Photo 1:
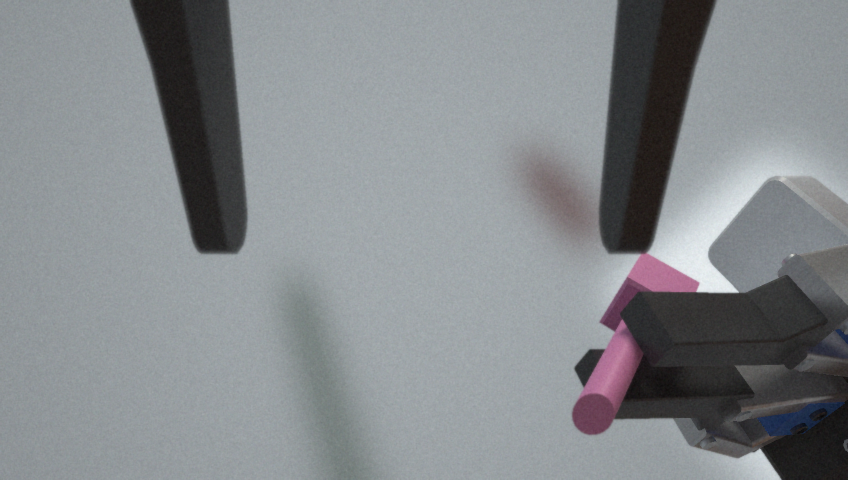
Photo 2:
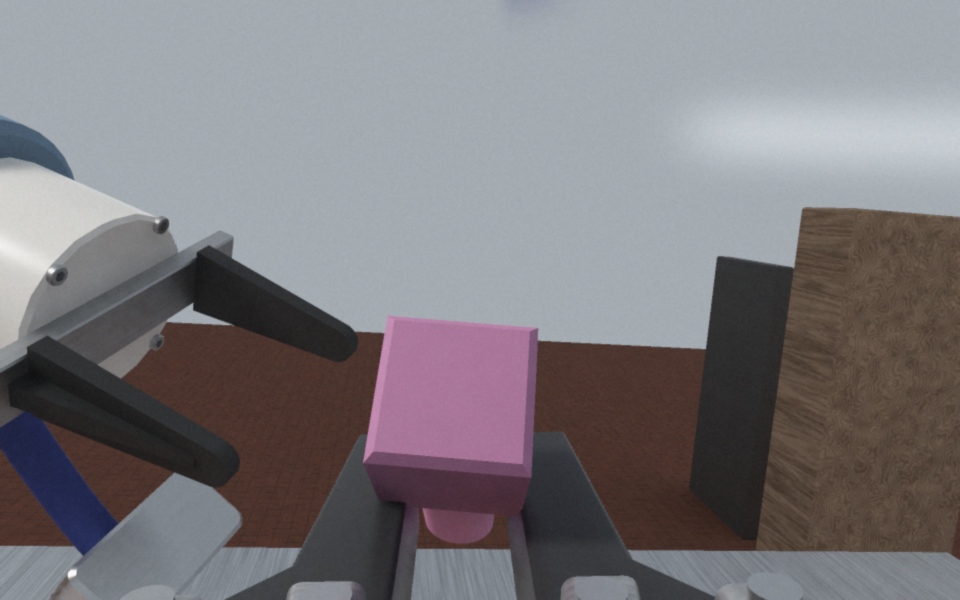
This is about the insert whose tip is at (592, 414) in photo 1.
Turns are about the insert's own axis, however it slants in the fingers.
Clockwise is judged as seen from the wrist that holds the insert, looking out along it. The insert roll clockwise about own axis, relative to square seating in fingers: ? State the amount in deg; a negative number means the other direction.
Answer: 6
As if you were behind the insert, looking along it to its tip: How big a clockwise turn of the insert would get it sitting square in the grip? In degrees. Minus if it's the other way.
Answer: -6
